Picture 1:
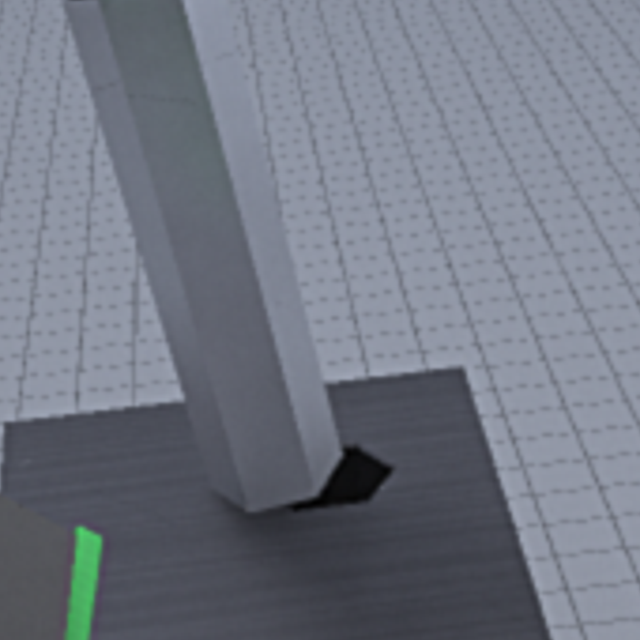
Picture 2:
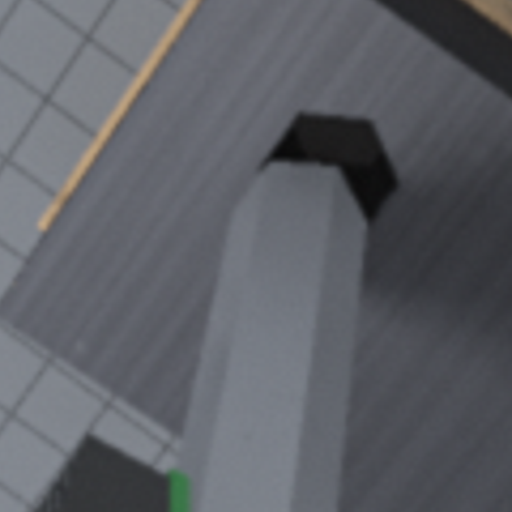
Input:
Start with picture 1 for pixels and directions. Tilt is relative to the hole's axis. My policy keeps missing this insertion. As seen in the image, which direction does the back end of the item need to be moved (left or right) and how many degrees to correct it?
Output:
Right, 7 degrees

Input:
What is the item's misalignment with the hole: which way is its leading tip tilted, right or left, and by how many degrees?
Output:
Right, 7 degrees

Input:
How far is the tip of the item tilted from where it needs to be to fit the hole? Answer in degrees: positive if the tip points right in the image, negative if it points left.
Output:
+7°

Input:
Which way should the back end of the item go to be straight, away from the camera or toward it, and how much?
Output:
Away from the camera, 6 degrees.

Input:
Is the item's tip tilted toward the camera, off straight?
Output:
No.

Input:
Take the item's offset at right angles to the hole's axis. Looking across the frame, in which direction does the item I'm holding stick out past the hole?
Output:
To the left.
